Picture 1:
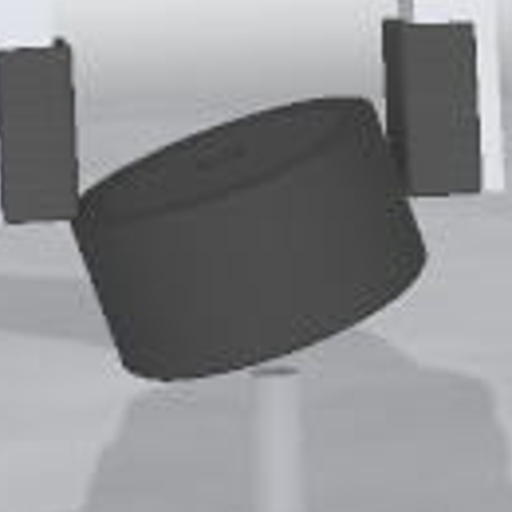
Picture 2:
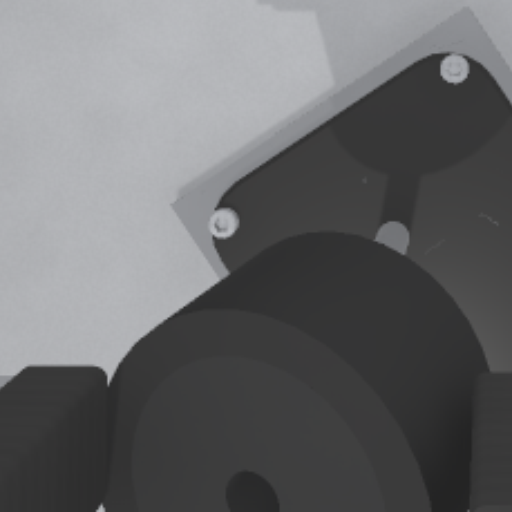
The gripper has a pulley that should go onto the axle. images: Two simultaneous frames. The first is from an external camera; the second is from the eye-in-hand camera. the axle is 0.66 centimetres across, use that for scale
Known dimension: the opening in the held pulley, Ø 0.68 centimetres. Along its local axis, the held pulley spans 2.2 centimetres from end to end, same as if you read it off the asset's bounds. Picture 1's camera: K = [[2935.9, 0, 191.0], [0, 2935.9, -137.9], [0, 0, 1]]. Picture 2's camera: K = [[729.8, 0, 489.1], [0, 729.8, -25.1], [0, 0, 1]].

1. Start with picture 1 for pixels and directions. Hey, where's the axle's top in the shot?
(274, 372)

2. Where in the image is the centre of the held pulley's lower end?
(275, 311)

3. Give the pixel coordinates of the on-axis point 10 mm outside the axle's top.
(270, 296)

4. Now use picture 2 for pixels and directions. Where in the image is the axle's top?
(357, 335)

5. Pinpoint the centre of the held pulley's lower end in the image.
(348, 382)

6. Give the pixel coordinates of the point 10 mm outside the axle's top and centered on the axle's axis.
(344, 371)

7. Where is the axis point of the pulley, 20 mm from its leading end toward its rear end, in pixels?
(261, 489)

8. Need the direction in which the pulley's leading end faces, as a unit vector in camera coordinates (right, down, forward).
[0.30, -0.06, 0.95]

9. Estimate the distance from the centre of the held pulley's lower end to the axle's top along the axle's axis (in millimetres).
8 mm

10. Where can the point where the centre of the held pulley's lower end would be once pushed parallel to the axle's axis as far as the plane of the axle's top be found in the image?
(359, 351)

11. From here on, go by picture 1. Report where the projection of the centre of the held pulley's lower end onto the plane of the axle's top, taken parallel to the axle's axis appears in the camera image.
(279, 375)

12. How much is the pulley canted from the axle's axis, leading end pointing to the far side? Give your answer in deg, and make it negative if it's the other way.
7

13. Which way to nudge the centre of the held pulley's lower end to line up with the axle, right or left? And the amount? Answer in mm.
Left, 1 mm

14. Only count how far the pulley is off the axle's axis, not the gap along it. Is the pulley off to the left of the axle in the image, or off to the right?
It's off to the right.

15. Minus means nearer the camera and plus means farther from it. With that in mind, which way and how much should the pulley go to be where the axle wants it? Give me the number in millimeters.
+2 mm

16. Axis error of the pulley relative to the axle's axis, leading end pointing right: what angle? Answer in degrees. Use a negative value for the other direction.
17
